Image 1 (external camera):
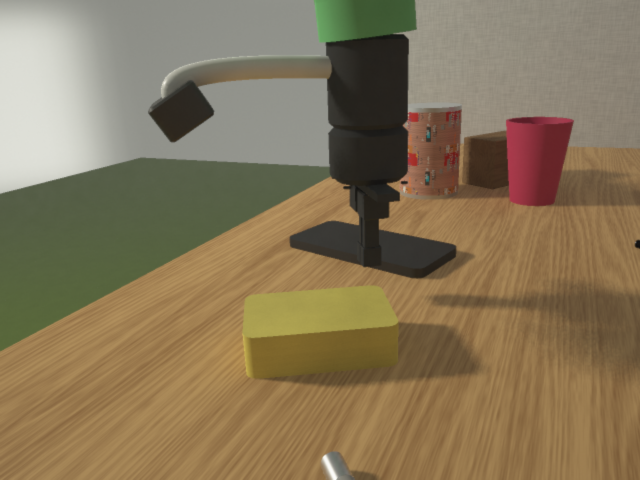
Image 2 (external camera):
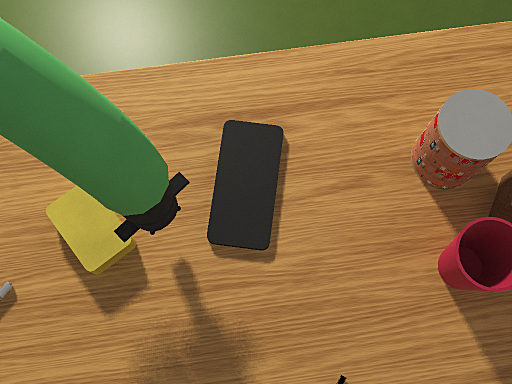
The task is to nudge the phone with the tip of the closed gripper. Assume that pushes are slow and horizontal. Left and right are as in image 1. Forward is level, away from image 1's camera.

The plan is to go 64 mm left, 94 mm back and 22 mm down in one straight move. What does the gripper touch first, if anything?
The bar of soap
